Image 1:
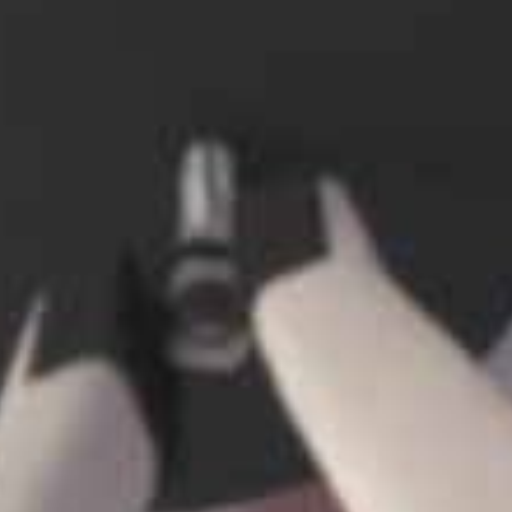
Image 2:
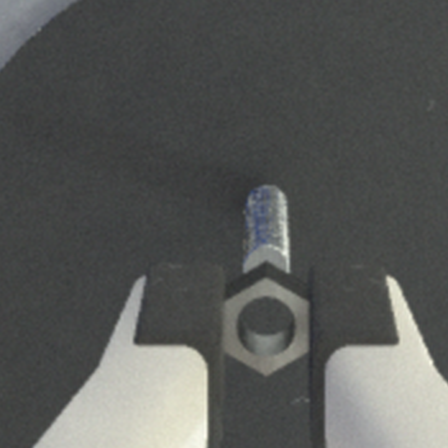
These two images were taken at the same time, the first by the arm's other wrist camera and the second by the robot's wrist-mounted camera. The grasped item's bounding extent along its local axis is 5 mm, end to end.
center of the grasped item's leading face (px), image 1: (209, 288)
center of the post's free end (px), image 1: (210, 247)
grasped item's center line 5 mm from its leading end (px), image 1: (209, 313)
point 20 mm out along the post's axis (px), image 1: (211, 344)
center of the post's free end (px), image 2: (266, 268)
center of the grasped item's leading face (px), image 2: (266, 306)
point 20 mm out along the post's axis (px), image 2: (266, 344)
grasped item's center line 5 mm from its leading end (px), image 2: (266, 326)
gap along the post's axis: 9.9 mm
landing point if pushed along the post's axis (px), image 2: (266, 271)
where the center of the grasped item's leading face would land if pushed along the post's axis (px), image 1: (209, 243)

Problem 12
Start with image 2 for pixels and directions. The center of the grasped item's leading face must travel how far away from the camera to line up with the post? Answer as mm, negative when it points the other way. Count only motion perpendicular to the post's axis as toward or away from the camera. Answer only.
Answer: -0.4

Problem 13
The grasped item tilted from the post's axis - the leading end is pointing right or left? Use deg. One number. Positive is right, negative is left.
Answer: 0.0
